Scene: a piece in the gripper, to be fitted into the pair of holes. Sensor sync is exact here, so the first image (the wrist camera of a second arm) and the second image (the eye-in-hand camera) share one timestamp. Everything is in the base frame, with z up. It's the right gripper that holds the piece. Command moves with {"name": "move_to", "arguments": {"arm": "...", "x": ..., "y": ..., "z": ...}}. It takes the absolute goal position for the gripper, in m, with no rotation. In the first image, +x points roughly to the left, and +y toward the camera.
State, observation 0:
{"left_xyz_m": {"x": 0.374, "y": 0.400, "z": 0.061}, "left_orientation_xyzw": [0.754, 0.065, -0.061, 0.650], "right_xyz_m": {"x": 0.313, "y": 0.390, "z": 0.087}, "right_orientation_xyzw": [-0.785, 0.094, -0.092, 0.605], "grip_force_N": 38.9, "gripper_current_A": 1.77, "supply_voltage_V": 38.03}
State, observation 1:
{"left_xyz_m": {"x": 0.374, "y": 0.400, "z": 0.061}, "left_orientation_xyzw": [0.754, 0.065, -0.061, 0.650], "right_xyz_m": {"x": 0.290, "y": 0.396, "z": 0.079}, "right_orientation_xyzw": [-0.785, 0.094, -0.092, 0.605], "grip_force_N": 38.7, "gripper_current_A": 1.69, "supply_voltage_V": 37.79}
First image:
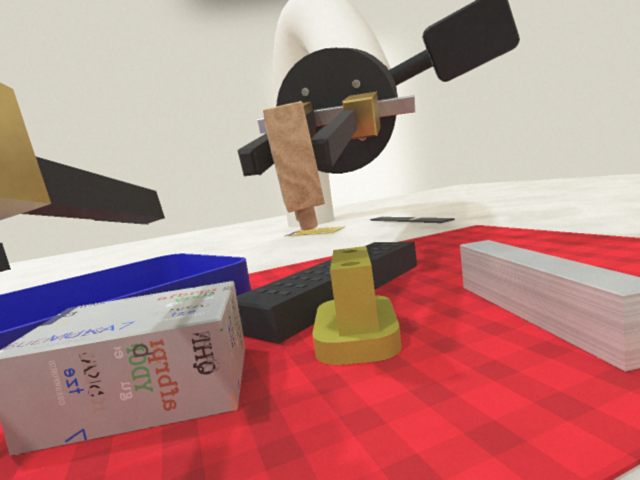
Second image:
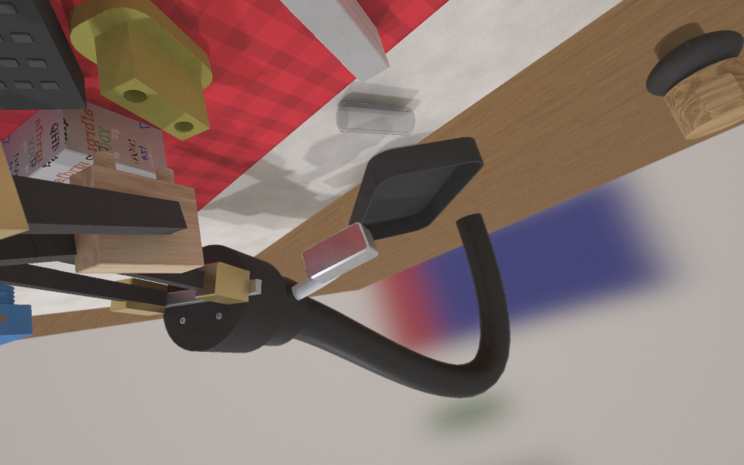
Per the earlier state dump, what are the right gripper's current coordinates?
{"x": 0.290, "y": 0.396, "z": 0.079}
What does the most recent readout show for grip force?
38.7 N
